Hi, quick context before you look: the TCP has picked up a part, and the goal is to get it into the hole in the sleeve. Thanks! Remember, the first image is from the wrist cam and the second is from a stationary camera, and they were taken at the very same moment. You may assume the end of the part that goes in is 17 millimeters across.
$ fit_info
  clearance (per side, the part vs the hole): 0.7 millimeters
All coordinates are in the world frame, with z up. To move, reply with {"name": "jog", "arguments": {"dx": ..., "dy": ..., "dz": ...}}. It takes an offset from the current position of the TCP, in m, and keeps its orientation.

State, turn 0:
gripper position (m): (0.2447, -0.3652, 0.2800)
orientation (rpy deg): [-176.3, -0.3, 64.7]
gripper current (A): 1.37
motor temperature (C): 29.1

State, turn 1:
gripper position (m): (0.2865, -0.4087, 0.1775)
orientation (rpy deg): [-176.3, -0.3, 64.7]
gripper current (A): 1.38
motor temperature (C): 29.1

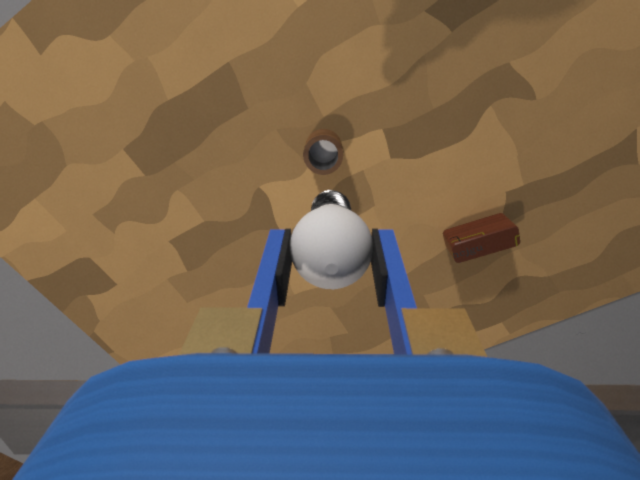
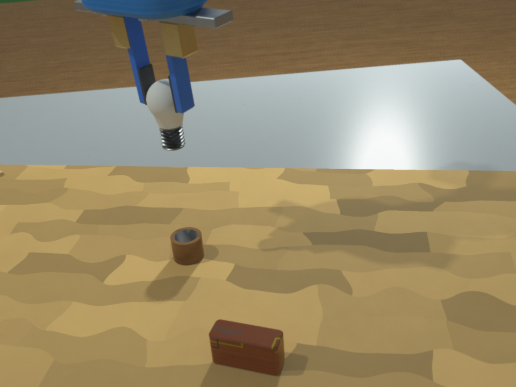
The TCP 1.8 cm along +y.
{"name": "jog", "arguments": {"dx": 0.0000, "dy": 0.0180, "dz": 0.0000}}
